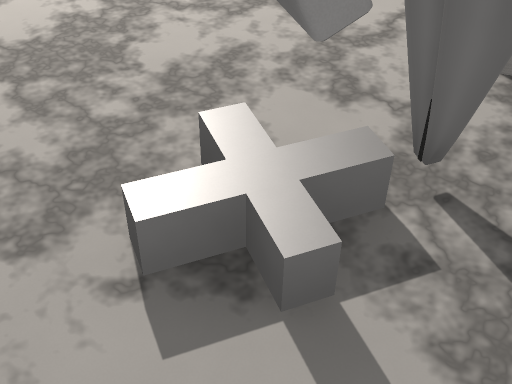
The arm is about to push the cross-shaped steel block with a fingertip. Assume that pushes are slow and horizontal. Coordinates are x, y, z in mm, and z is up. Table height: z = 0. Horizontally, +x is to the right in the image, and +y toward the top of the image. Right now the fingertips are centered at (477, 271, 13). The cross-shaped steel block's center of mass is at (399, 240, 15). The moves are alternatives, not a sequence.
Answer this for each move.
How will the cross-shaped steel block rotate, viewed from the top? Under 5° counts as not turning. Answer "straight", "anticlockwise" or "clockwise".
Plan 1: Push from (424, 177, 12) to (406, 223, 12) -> straight
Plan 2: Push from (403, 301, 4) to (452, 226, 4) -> clockwise
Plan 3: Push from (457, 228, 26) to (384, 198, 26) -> clockwise
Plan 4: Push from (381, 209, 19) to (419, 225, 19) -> anticlockwise
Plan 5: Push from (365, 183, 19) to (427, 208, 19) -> anticlockwise
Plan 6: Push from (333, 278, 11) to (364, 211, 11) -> anticlockwise
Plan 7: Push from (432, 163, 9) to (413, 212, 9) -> straight
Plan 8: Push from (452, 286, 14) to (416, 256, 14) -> clockwise
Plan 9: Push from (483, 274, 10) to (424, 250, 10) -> straight
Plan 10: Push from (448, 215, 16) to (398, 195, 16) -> clockwise
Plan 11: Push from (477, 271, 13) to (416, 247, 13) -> straight
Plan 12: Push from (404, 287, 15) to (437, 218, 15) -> clockwise
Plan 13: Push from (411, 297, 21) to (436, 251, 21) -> clockwise
